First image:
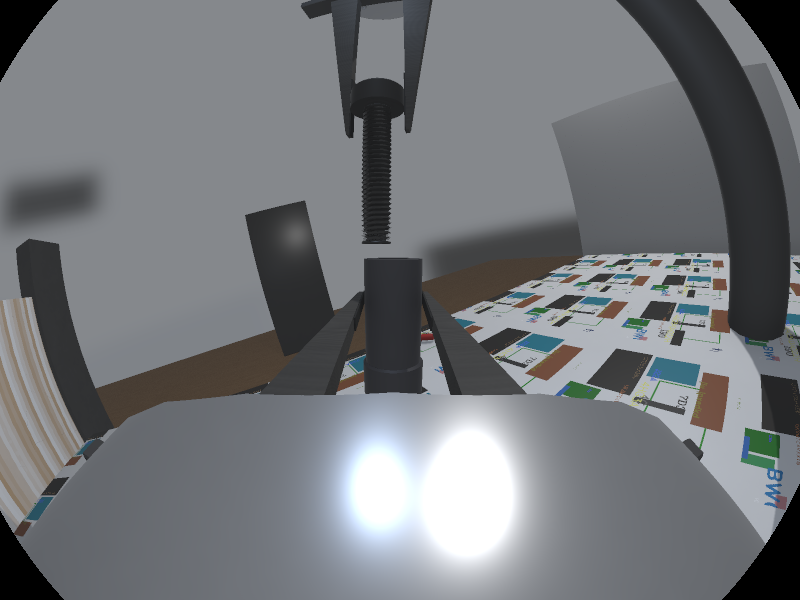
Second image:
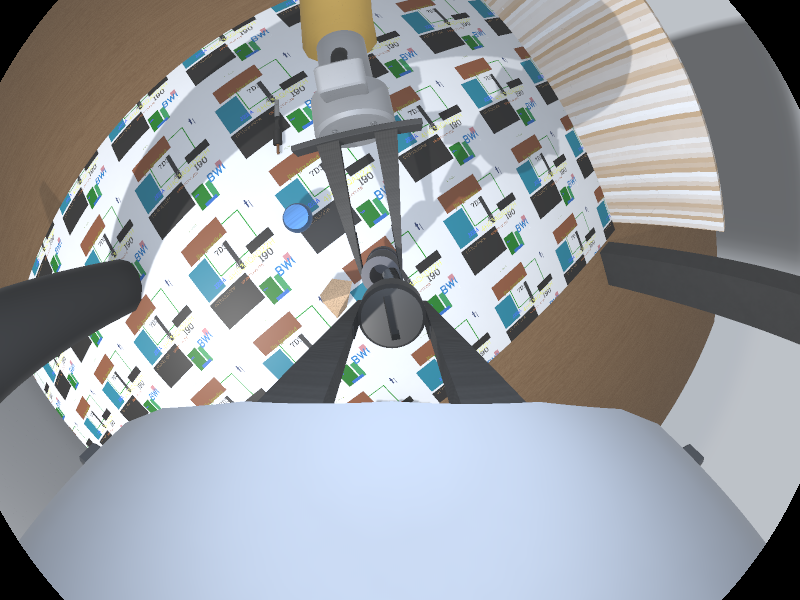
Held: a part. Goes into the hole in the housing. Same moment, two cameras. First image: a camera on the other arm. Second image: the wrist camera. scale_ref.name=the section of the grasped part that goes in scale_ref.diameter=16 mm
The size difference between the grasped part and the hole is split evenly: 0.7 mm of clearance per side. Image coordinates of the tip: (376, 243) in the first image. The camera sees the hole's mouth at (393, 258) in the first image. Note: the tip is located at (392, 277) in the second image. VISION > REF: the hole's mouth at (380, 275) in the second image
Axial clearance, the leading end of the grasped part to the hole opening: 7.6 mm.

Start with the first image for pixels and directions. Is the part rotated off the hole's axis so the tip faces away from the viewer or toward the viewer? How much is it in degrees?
0.0°

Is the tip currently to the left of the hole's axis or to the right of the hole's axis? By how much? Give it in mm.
Left, 8.7 mm

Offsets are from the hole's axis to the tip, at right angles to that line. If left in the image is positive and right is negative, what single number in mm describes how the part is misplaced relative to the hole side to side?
+8.7 mm

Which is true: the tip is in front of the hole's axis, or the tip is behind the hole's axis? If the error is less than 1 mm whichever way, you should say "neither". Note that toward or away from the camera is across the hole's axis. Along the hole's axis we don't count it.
Behind

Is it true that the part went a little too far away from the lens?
Yes
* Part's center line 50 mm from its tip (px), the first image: (376, 152)
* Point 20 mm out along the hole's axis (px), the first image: (393, 220)
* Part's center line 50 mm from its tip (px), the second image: (391, 294)
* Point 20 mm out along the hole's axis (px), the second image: (379, 280)
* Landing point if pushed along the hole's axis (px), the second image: (392, 275)
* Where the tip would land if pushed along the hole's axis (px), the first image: (376, 258)
